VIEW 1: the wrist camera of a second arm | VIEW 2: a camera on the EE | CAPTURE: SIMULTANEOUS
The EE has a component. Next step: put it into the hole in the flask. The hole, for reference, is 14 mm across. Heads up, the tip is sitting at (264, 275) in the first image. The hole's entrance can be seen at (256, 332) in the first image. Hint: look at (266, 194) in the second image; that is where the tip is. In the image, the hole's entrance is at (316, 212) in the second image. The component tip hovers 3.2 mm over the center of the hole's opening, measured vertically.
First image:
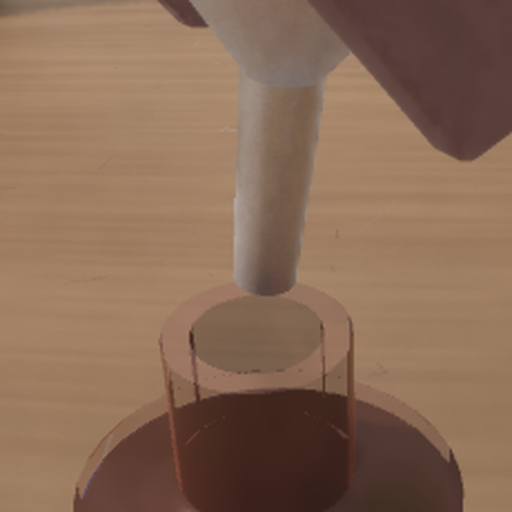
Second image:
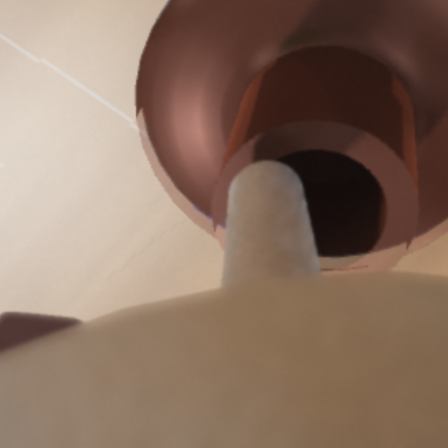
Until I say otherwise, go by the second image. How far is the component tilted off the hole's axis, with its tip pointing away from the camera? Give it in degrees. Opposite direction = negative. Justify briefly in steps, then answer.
If it were straight, the component would be seen about 31° from end-on
It's seen about 27° from end-on
Its tail end leans 31 - 27 = 4° nearer to the camera, so its tip points further from the camera
Answer: 4

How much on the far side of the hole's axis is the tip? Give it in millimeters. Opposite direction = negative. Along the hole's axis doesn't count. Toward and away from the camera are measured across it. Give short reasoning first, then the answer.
The second image: tip at (266, 194), hole at (316, 212)
The first image: tip at (264, 275), hole at (256, 332)
Let g be the gap along the axis, d the offset away from the second image's camera, and s the offset to the right in the second image
s ≈ -5.0 mm
In the second image it looks -1.3 mm out along the axis: 0.53 g + 0.85 d + 0.04 s = -1.3
In the first image it looks 6.0 mm out along the axis: 0.81 g - 0.2 d - 0.55 s = 6.0
Solving: g = 3.2 mm, d = -3.3 mm
Answer: -3.3

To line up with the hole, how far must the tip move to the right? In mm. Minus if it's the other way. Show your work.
Tip at (266, 194), hole at (316, 212)
Gap along the axis ≈ 3.2 mm
Pushed straight in, it lands at (269, 176)
Its miss has a component of 51.7 px to the left
Scale that way ≈ 10.41 px/mm
Offset = 51.7 / 10.41 = 5.0 mm
Answer: 5.0
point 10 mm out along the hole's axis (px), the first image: (250, 251)
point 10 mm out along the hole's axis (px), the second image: (308, 273)
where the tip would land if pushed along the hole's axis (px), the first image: (266, 300)
